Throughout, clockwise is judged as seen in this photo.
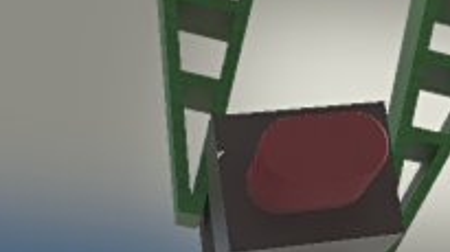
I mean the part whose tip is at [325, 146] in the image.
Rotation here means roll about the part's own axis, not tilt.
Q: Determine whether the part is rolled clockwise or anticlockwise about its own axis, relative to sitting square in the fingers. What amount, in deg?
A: Anticlockwise, 19 degrees
